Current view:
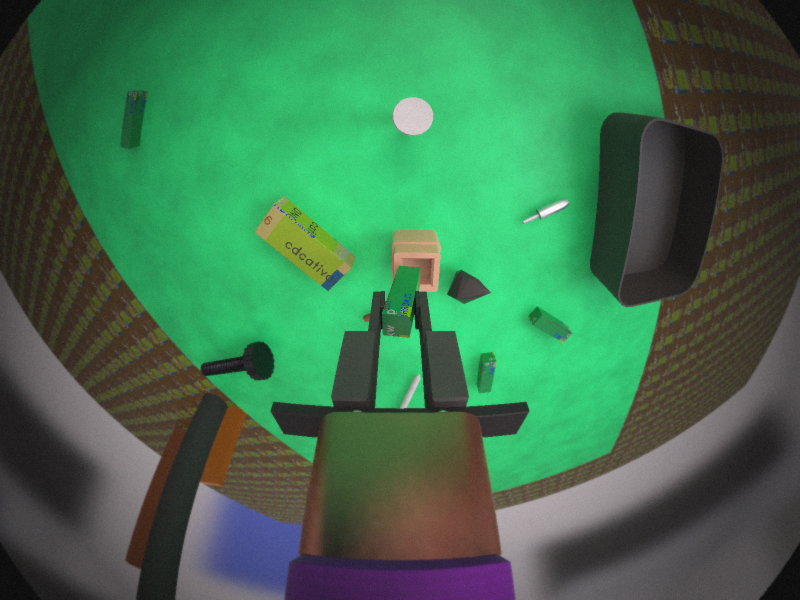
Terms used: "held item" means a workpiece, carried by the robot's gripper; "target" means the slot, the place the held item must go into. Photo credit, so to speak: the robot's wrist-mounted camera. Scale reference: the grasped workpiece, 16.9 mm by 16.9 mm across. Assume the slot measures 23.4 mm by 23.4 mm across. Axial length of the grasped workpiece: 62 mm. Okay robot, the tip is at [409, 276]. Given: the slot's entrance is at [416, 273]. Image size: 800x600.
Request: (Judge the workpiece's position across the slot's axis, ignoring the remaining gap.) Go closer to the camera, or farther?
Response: Farther.
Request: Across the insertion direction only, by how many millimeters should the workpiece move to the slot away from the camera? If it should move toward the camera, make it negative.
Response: +3 mm
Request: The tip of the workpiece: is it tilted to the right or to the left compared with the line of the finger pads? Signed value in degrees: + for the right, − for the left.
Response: 9
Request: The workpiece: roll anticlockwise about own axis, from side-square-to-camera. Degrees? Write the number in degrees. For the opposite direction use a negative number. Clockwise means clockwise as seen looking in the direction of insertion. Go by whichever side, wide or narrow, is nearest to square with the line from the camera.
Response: 12
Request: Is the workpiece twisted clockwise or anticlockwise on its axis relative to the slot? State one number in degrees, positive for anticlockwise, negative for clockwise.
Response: 0
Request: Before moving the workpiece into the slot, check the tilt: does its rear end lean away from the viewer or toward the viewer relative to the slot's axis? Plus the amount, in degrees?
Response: 1° toward
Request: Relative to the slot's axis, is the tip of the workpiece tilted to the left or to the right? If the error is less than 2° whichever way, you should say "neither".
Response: Right
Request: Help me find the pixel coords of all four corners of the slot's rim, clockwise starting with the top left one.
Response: [402, 260], [432, 260], [430, 285], [402, 285]
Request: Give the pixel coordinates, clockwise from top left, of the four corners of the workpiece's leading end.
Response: [398, 265], [420, 267], [419, 286], [398, 284]
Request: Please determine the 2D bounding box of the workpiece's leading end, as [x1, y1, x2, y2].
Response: [398, 265, 420, 286]
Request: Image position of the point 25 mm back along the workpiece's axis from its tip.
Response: [404, 293]
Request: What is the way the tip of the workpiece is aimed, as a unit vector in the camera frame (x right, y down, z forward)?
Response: [0.16, -0.56, 0.82]
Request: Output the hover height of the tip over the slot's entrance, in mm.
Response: 9
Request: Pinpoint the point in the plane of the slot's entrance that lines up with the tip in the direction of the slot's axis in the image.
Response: [409, 270]
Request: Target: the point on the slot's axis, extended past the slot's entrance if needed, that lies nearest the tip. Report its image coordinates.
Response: [417, 278]
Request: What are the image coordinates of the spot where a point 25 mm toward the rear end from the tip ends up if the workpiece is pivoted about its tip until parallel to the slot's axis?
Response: [410, 293]
